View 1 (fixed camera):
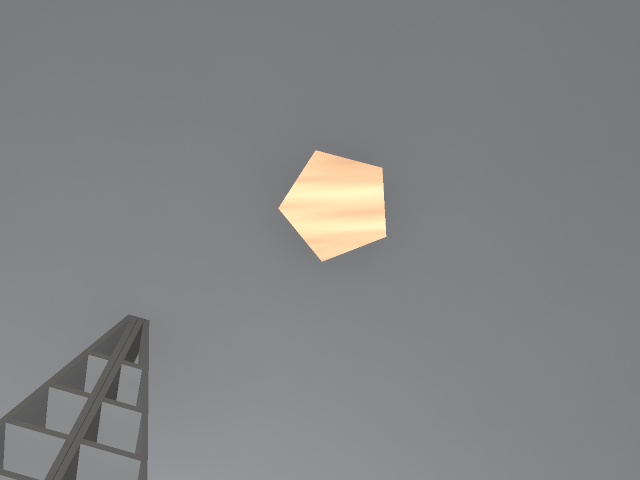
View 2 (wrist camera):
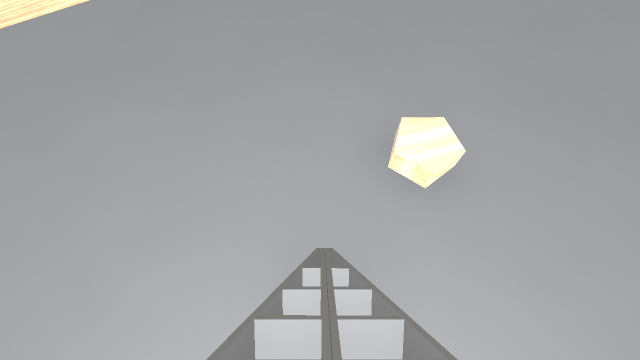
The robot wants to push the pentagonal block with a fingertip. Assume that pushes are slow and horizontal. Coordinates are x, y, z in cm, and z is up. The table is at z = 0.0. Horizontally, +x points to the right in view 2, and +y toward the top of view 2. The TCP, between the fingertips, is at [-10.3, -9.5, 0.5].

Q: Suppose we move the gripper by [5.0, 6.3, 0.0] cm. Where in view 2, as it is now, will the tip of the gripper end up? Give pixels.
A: [420, 141]

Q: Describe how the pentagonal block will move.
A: It slides, and turns clockwise by about 40° (seen from above).
